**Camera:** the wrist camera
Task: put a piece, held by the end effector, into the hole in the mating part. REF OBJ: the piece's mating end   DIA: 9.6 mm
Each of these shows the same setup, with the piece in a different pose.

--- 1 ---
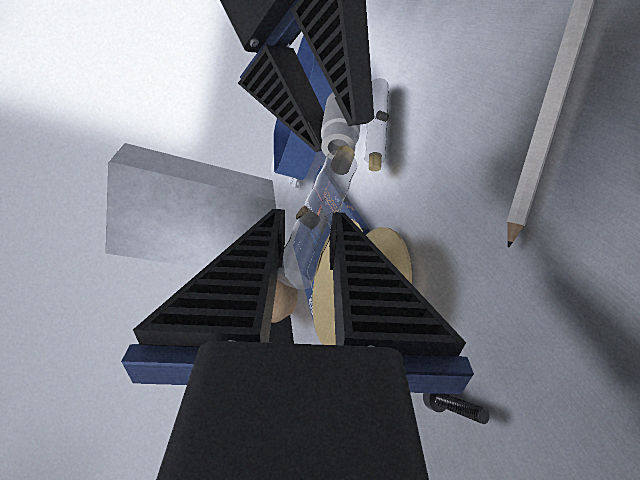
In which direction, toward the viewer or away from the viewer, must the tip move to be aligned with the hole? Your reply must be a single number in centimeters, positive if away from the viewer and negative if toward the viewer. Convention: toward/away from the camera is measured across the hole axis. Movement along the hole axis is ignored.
-0.05
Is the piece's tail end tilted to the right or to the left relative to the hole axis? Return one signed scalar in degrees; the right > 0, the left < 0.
-11
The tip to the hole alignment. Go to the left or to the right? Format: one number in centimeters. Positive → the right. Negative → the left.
-0.42
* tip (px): (345, 152)
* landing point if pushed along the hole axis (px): (346, 149)

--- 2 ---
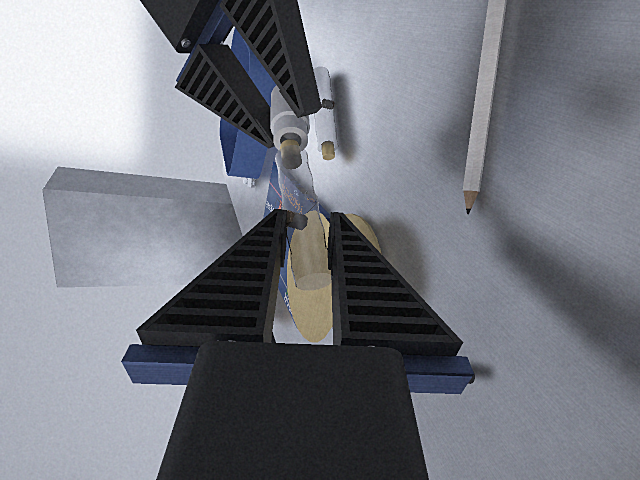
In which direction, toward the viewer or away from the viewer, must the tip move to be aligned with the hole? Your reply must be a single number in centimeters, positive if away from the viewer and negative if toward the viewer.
-0.13
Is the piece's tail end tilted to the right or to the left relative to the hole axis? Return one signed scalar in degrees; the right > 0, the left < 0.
6
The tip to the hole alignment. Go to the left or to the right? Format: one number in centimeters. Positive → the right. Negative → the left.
0.08
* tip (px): (289, 146)
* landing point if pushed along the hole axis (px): (289, 143)
